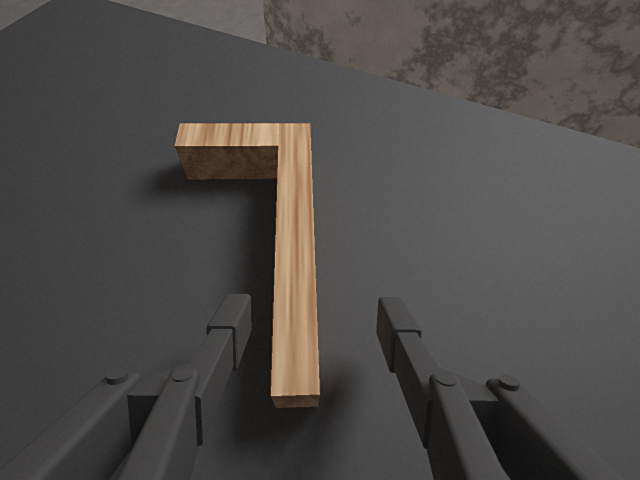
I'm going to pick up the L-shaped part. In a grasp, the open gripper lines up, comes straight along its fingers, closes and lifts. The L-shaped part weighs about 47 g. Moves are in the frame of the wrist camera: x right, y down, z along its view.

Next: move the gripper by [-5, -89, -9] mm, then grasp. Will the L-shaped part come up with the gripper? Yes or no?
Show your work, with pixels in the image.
Open fingertips: [234, 75] and [367, 79]
Their height above the table: 78 mm
Way in: clear.
Between the pads: nothing. They close 68 mm to the side of it.
Answer: No

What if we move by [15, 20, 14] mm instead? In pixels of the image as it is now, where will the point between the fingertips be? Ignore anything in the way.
[350, 354]
